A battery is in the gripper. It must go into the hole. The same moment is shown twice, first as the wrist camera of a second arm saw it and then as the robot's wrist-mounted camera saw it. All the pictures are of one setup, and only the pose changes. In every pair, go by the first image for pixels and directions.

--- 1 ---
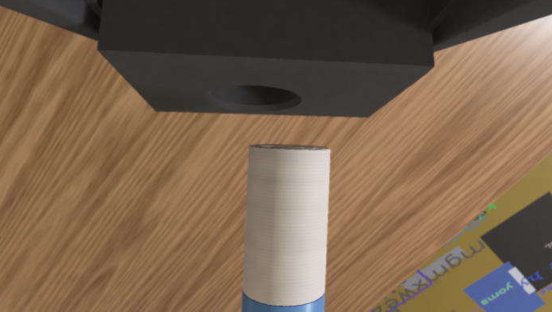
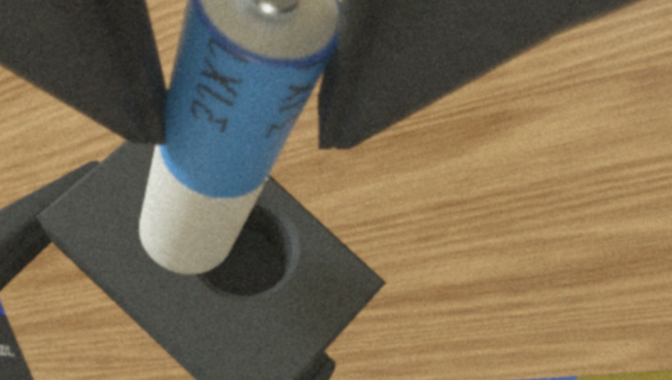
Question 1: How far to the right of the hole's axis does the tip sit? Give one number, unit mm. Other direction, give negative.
+7
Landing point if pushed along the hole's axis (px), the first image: (290, 90)

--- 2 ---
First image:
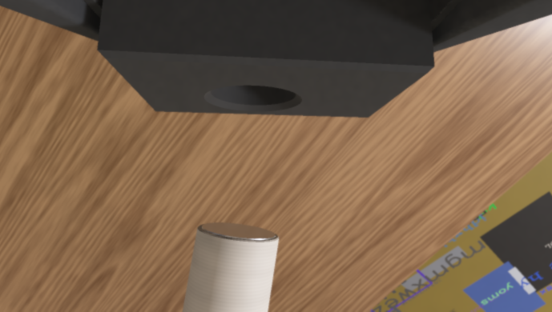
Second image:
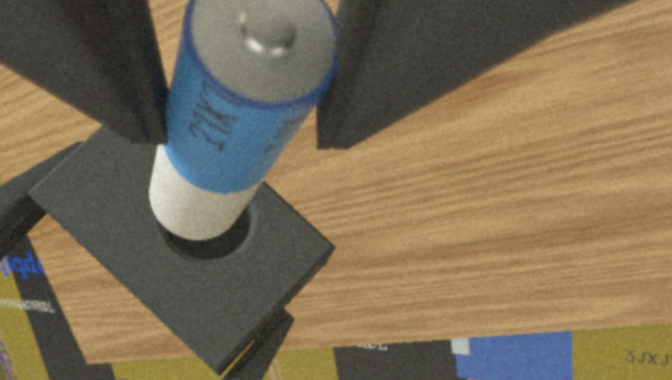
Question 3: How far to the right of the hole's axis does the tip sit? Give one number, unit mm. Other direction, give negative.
-2
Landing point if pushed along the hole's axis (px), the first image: (243, 95)
